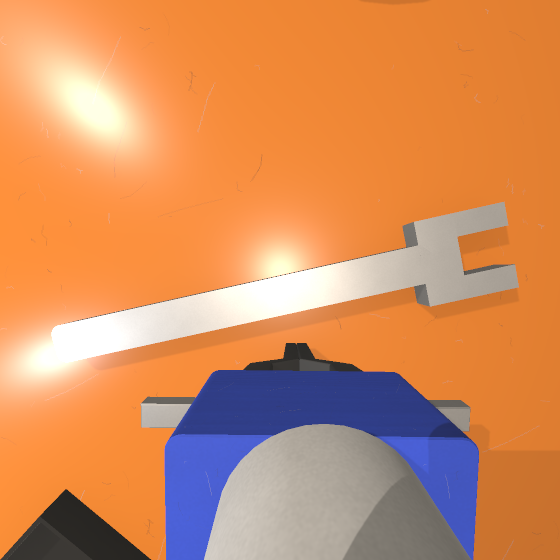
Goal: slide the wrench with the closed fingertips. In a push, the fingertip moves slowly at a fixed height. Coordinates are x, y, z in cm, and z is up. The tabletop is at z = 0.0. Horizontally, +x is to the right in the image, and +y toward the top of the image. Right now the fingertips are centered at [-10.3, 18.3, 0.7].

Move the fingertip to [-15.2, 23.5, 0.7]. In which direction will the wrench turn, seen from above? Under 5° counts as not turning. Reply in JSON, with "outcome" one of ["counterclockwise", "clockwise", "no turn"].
{"outcome": "clockwise"}
